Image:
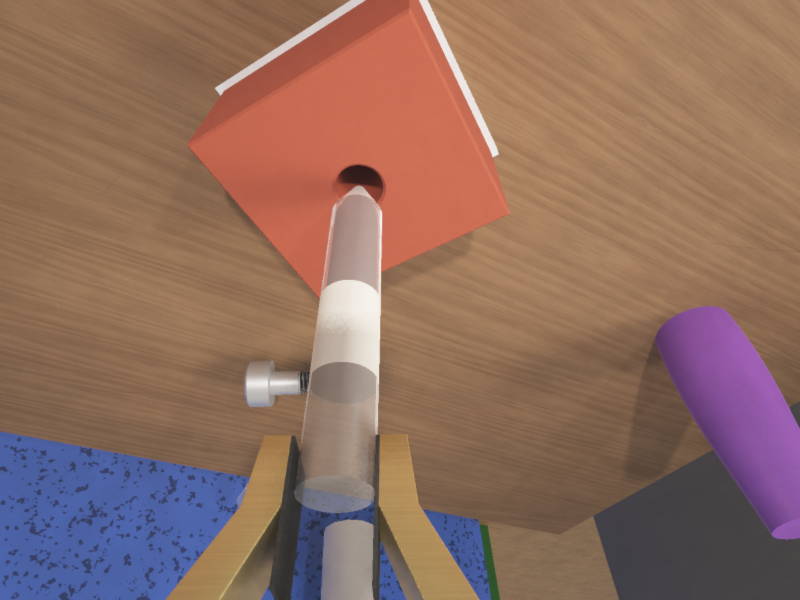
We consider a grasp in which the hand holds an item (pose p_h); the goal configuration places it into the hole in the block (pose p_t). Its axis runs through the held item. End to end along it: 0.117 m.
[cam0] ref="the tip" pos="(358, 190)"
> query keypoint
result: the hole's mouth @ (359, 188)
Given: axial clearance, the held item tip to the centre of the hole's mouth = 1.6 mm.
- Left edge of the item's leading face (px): (353, 190)
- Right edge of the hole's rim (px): (383, 191)
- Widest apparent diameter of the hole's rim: 49 px
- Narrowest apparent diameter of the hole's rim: 43 px
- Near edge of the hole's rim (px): (361, 166)
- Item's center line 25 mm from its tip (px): (355, 231)
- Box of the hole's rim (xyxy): [334, 166, 383, 209]
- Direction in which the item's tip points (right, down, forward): [-0.02, -0.70, 0.71]
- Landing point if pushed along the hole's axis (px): (359, 188)
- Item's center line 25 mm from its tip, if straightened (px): (355, 227)
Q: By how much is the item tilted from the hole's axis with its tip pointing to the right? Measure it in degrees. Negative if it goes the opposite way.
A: -1
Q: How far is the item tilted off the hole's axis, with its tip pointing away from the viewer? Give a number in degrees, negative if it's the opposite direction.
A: -4
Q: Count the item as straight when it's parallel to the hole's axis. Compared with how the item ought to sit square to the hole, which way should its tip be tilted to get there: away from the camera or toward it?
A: Away from the camera
